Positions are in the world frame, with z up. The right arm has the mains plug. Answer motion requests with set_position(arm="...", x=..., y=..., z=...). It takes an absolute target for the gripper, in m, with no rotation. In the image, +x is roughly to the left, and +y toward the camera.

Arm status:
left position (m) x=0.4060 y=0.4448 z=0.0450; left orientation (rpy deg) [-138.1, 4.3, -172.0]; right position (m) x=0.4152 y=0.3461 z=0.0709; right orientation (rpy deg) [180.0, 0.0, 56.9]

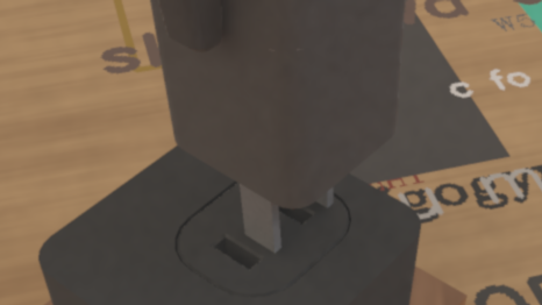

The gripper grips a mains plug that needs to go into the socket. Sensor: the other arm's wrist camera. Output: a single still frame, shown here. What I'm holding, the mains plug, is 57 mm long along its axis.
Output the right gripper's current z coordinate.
0.0709

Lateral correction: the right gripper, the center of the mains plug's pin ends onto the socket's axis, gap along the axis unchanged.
set_position(arm="right", x=0.4191, y=0.3482, z=0.0709)

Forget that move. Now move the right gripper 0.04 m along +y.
set_position(arm="right", x=0.4152, y=0.3861, z=0.0709)
